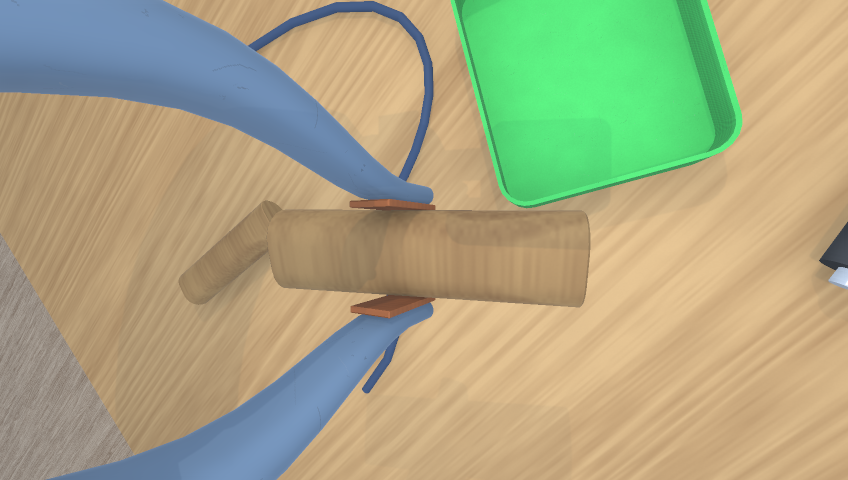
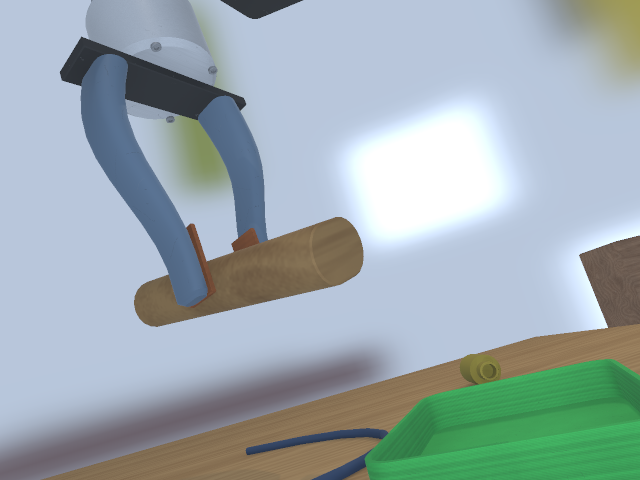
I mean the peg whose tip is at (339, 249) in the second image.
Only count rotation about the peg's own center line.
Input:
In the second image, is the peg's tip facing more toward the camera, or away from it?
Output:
toward
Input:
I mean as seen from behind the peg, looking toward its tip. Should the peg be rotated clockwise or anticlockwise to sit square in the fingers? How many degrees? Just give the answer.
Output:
anticlockwise, 15 degrees
